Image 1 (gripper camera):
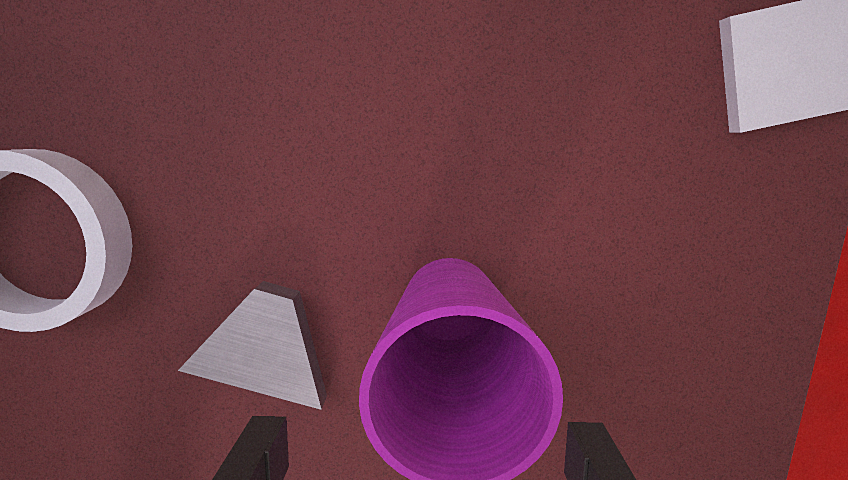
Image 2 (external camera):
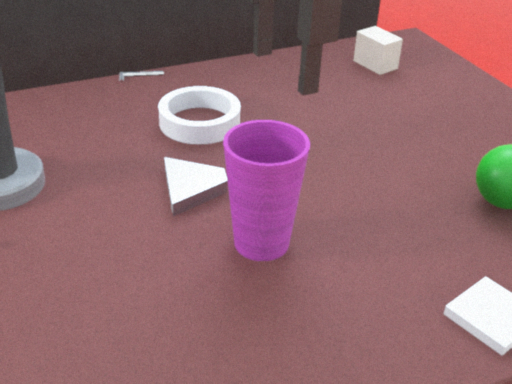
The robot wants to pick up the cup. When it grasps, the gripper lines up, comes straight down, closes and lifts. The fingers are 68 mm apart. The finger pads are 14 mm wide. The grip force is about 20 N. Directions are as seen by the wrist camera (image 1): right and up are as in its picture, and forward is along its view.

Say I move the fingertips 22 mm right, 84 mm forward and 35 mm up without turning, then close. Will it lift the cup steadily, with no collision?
No.

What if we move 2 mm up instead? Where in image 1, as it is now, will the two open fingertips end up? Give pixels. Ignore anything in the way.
(287, 433) and (565, 438)

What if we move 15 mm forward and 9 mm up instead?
(302, 386) and (550, 391)
